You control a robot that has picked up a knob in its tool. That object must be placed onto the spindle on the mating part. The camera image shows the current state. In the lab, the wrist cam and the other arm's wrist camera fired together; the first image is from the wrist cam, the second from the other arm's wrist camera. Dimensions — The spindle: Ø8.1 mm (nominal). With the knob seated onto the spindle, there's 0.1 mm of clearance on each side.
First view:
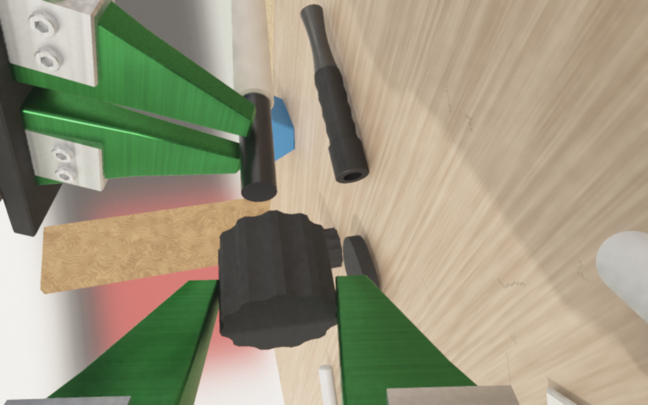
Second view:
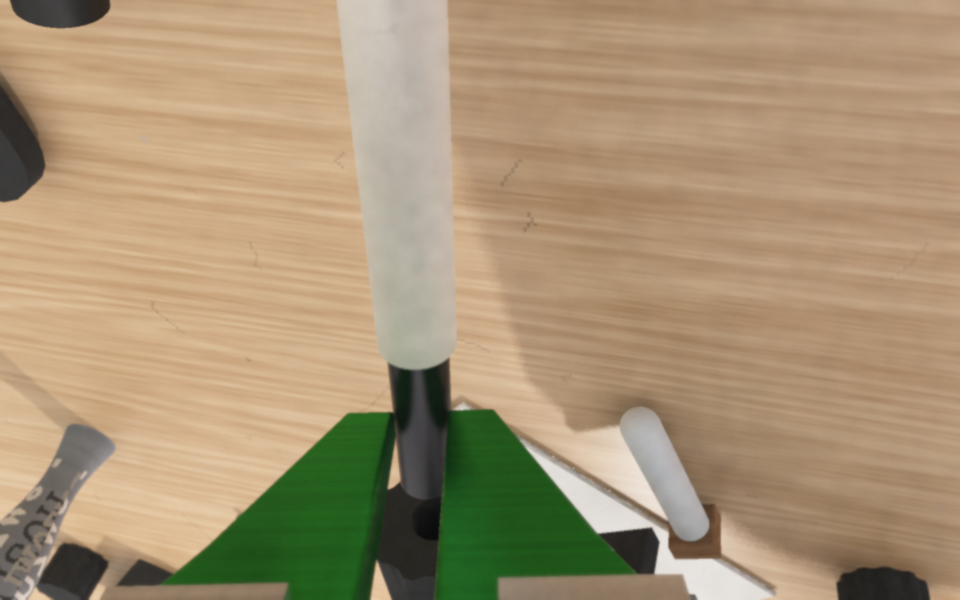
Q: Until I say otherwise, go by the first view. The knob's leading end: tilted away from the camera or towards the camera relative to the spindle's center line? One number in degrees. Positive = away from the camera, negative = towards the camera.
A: 7
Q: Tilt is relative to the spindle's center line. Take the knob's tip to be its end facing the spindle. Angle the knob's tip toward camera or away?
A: toward
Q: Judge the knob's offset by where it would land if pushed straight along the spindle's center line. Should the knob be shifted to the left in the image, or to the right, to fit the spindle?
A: It should be shifted to the left.
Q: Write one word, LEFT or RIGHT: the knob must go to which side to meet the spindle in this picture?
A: LEFT
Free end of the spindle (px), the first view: (259, 192)
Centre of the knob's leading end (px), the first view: (272, 243)
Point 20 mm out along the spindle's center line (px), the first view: (263, 274)
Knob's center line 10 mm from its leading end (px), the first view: (276, 285)
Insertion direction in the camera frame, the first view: [-0.12, -0.84, 0.53]
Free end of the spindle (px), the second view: (427, 476)
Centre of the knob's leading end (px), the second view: (436, 518)
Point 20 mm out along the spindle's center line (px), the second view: (432, 552)
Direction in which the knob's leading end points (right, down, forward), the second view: [-0.12, -0.78, -0.62]
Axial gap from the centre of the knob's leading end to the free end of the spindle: 13 mm
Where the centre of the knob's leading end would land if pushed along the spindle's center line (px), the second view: (433, 465)
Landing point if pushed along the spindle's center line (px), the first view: (268, 191)
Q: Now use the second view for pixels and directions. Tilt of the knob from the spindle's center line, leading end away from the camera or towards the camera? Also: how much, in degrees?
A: 1° away
